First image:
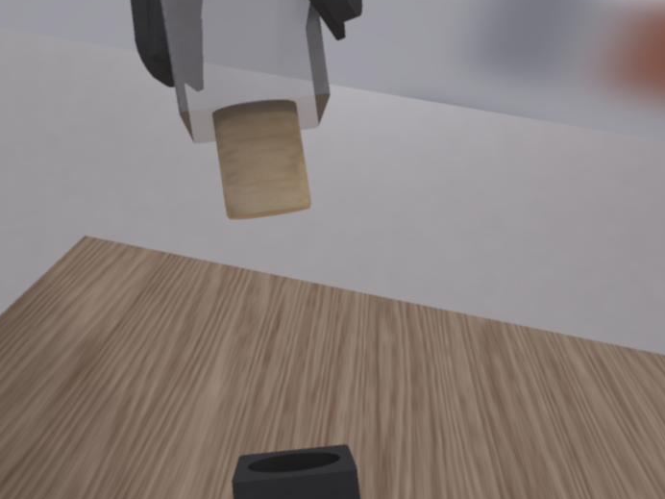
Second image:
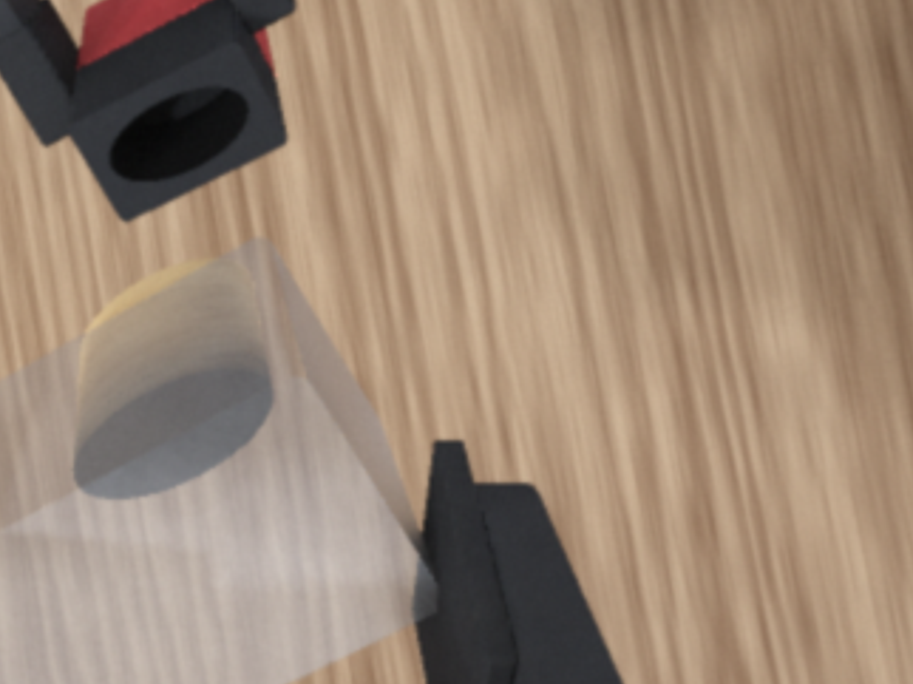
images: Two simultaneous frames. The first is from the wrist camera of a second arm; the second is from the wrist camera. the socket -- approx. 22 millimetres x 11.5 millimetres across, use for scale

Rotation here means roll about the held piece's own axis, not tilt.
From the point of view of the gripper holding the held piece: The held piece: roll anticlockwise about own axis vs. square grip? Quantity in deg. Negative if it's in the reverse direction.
+30
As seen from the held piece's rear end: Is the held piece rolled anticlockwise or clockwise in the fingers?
anticlockwise
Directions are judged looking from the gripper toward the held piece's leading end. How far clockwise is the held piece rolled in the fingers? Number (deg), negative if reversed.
-30
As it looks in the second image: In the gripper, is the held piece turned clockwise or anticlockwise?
anticlockwise
